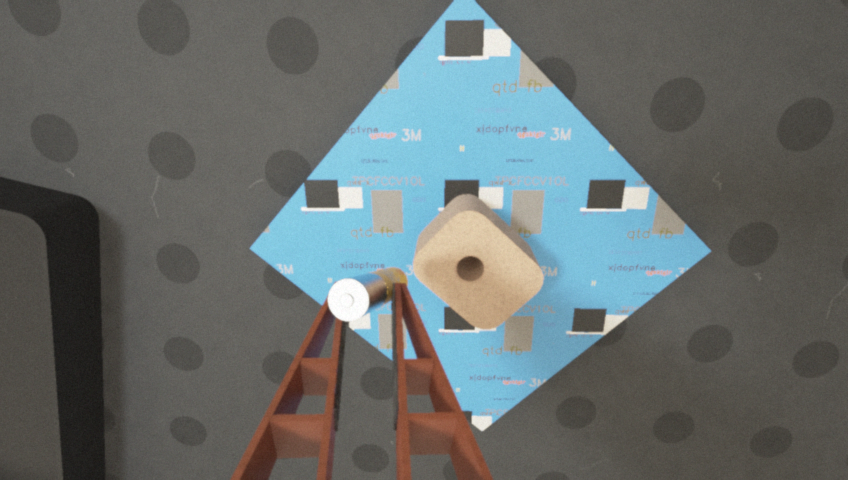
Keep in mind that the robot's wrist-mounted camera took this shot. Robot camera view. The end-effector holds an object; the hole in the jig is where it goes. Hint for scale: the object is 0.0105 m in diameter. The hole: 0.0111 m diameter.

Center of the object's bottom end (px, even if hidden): [393, 282]
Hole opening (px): [470, 269]
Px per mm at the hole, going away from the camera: 2.3
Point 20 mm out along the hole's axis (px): [472, 292]
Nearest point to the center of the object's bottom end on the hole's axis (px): [473, 301]
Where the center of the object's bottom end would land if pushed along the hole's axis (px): [401, 252]
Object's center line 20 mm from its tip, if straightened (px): [385, 311]
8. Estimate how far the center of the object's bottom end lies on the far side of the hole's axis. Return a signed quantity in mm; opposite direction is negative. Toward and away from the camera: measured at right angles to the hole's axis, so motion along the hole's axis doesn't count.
-5.1
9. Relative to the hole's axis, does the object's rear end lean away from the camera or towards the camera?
Towards
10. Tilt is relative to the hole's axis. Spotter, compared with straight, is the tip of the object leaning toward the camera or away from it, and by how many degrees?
Away from the camera, 19°
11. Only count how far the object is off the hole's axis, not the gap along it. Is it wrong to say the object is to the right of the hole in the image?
Yes
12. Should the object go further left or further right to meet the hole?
right
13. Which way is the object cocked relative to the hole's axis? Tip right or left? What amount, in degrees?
9 degrees right
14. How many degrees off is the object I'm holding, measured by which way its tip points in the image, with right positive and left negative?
9°
